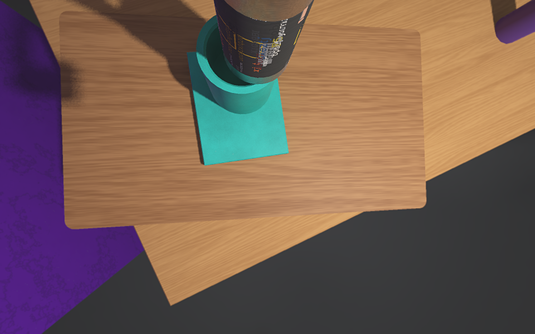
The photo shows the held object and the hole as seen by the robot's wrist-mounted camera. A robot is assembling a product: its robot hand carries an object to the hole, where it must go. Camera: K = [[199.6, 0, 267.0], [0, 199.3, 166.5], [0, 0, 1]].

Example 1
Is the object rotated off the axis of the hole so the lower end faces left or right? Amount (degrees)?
0°
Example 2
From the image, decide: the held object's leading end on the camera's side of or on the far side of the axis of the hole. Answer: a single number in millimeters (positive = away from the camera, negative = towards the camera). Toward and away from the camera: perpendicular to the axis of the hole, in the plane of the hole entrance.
-1
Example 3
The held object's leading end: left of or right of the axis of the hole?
Right
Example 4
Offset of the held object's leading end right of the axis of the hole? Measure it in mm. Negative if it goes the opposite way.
+16
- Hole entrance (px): x=239, y=51
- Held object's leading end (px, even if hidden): x=256, y=52
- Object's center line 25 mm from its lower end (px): x=258, y=34
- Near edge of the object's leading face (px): x=255, y=82
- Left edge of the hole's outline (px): x=205, y=48
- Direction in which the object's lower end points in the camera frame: [-0.11, 0.01, 0.99]
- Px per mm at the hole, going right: 1.1
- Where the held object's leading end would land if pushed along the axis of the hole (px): x=256, y=53
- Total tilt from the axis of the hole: 0°
